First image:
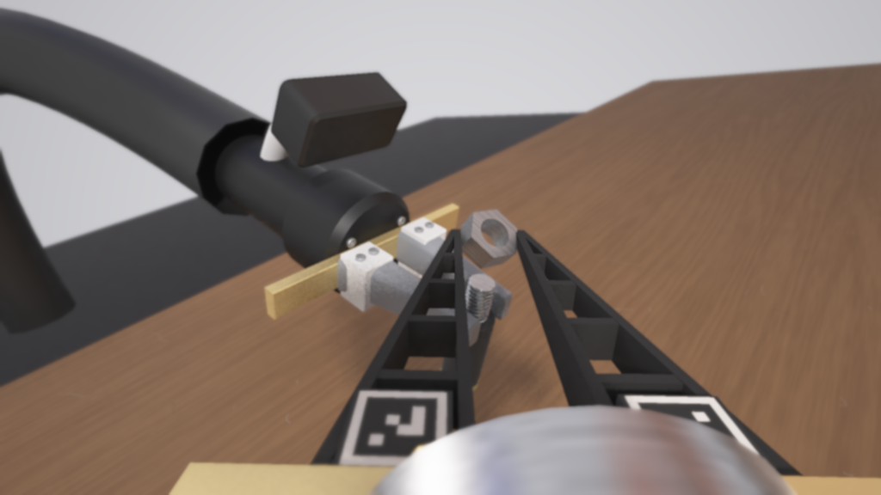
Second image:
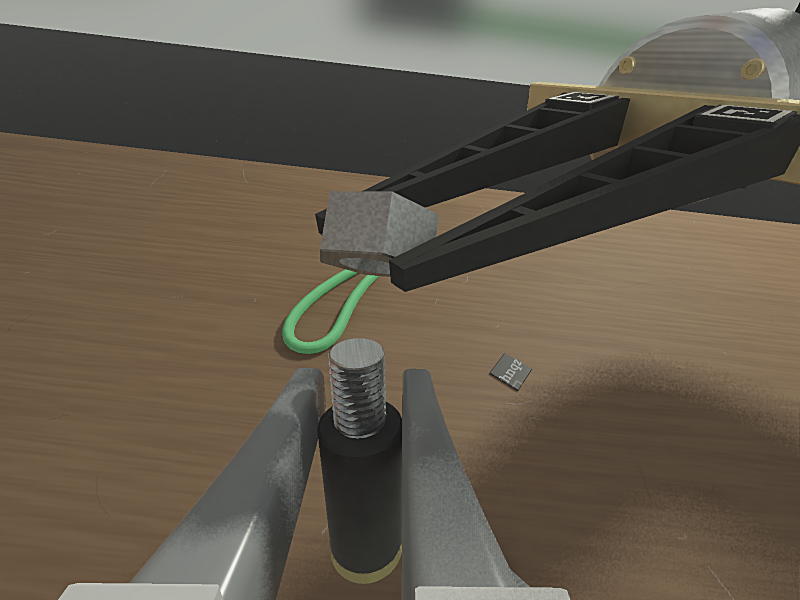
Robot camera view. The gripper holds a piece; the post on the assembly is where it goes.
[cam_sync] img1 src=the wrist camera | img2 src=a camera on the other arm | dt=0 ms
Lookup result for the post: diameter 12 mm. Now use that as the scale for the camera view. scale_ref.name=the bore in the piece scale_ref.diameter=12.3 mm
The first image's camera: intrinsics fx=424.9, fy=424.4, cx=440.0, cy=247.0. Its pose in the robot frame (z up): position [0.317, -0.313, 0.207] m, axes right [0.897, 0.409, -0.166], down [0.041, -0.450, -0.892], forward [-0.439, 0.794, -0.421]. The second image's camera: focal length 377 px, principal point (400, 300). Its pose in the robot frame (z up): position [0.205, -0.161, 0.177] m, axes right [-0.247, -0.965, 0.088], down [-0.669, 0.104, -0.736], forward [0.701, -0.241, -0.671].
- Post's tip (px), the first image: (482, 281)
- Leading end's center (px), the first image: (481, 244)
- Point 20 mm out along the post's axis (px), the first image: (492, 242)
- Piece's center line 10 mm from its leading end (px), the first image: (494, 233)
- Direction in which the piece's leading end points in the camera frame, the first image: [-0.41, 0.44, 0.80]
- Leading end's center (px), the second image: (372, 266)
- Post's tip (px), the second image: (356, 351)
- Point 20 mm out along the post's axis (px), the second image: (351, 259)
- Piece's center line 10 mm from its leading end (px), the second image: (380, 214)
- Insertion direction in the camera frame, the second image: [0.00, 0.91, 0.40]
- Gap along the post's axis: 0.0193 m
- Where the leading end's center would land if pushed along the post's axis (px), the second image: (375, 356)
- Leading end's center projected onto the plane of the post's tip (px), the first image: (473, 283)

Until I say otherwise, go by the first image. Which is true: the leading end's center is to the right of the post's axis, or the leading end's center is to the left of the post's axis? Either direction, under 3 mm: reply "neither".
Left

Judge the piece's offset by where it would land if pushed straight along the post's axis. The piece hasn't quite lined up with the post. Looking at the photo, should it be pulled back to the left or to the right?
It should be pulled back to the right.

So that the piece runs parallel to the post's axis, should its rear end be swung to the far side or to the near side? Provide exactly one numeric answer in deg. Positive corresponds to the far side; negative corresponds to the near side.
22.2

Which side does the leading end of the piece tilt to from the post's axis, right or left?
Left

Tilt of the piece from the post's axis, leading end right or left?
Left

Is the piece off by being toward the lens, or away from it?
Toward the lens, 2.6 mm.

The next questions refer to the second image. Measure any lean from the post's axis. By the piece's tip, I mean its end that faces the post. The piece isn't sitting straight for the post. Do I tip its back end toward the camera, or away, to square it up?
Toward

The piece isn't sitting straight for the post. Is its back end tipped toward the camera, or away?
Away

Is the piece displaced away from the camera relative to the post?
No

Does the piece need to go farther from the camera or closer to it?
Farther from the camera, by 2.5 mm.

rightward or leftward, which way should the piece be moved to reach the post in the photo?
leftward
